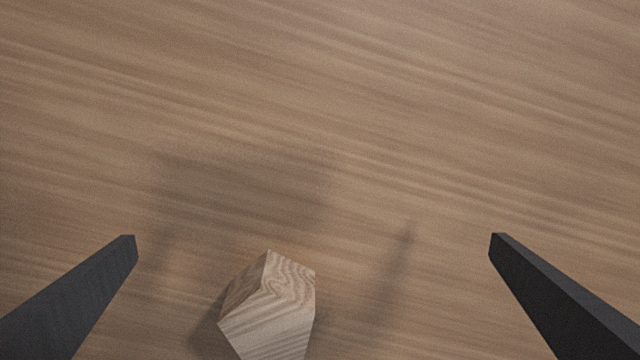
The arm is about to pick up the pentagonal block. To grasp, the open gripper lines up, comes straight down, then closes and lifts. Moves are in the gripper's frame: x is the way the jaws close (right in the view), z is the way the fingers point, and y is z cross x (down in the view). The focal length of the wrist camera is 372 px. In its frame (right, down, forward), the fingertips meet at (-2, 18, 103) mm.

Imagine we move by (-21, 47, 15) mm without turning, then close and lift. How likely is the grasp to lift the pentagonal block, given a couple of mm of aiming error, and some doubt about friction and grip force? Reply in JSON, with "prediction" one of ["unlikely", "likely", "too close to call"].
{"prediction": "unlikely"}

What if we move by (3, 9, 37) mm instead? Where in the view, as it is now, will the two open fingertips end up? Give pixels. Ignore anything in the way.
(191, 217) and (449, 216)

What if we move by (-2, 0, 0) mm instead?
(129, 245) and (483, 243)

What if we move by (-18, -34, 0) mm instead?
(38, 124) and (438, 124)

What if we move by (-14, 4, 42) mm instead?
(150, 197) and (403, 196)

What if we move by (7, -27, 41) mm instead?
(194, 118) and (469, 117)

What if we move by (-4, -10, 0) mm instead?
(115, 213) and (482, 211)

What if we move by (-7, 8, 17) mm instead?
(142, 239) and (441, 237)
